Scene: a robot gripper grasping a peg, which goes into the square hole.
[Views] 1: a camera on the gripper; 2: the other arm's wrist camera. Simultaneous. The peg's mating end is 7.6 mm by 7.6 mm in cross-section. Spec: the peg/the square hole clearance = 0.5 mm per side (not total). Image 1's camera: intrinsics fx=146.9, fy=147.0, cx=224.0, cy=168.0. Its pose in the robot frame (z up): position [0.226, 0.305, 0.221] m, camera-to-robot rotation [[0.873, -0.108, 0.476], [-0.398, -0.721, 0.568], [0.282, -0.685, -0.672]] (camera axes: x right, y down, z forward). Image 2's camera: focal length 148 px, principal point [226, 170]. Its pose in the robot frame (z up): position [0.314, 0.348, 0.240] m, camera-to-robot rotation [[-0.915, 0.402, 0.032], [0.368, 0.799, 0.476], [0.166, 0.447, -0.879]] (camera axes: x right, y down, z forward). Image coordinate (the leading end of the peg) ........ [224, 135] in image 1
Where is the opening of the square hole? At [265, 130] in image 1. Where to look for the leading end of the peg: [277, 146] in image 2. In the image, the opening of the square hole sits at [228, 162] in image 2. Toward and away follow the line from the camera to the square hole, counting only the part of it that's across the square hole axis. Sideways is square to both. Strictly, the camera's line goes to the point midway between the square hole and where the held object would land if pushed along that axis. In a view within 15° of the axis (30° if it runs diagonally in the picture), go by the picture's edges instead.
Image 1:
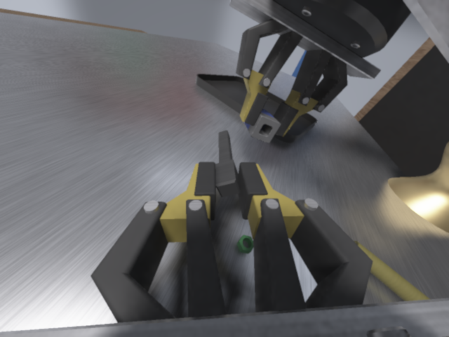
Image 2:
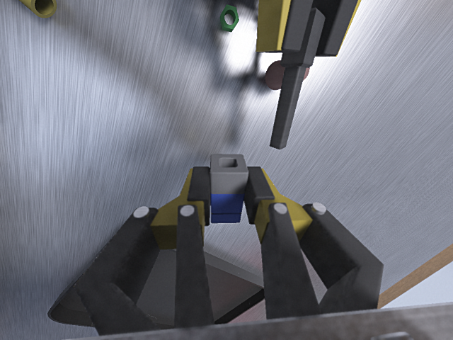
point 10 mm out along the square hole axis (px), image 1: [269, 135]
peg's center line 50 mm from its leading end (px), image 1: [227, 180]
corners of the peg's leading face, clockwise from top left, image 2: [268, 146], [275, 143], [286, 147], [280, 150]
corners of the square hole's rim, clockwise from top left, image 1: [263, 123], [273, 127], [267, 137], [258, 133]
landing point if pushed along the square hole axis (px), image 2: [276, 150]
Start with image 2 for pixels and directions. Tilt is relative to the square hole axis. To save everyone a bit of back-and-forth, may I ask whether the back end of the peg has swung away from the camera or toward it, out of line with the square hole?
Away
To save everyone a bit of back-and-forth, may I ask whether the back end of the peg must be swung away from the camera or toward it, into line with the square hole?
Toward
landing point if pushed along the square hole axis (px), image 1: [224, 134]
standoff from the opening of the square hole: 0.0023 m
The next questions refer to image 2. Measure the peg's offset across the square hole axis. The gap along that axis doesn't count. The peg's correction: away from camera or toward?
Toward the camera.
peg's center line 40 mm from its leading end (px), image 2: [296, 64]
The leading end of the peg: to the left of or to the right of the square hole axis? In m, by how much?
right, 0.0247 m
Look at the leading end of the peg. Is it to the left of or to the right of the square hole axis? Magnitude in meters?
right, 0.0247 m
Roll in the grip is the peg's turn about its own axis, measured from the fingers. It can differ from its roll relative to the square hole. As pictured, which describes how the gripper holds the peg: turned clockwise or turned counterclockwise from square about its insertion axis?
It's held turned counterclockwise from square.
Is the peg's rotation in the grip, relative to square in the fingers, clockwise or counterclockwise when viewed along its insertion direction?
Counterclockwise
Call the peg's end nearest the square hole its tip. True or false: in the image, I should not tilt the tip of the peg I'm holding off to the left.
False
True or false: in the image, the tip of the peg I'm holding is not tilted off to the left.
True
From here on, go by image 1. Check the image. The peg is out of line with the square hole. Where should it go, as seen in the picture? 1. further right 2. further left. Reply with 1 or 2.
1
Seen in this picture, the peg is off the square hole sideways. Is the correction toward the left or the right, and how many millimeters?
Toward the right, 31.0 mm
